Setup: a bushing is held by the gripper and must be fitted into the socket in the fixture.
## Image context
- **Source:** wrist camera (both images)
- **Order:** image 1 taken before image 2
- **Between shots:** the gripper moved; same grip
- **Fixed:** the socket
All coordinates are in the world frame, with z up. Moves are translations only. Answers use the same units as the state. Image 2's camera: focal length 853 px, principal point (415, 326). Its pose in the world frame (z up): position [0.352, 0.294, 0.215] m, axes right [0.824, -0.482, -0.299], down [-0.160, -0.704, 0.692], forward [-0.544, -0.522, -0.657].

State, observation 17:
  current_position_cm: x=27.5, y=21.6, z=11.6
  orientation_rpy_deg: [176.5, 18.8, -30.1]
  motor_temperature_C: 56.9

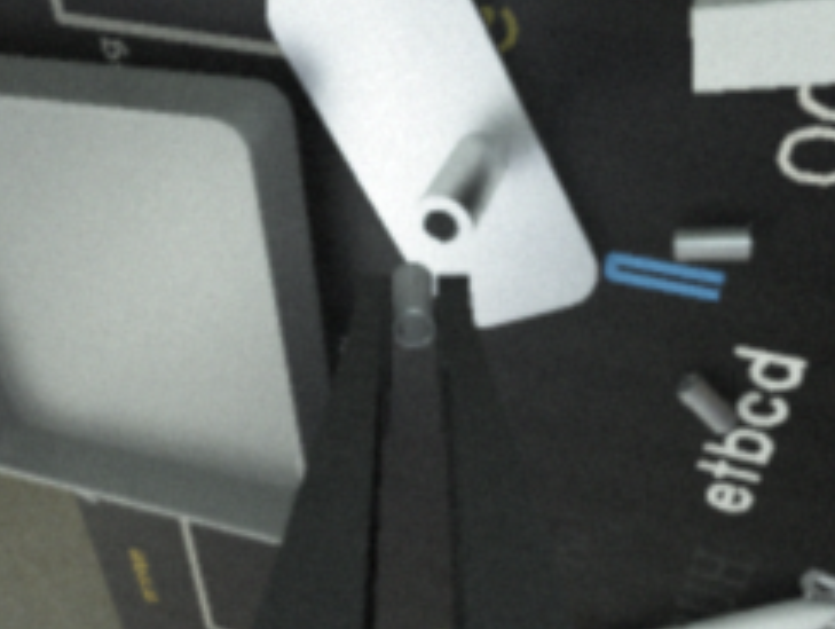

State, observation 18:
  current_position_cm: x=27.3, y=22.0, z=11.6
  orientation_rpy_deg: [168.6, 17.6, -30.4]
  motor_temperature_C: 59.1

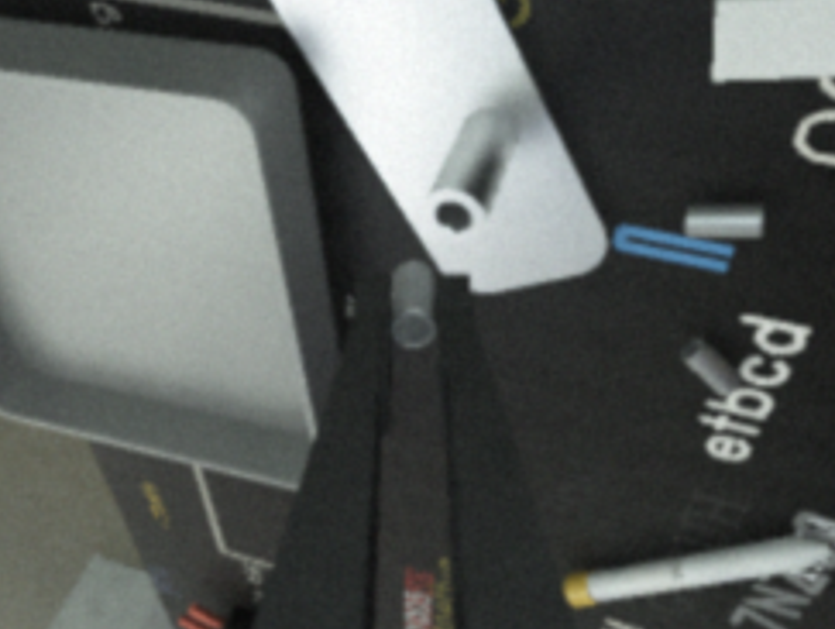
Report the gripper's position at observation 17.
x=27.5, y=21.6, z=11.6
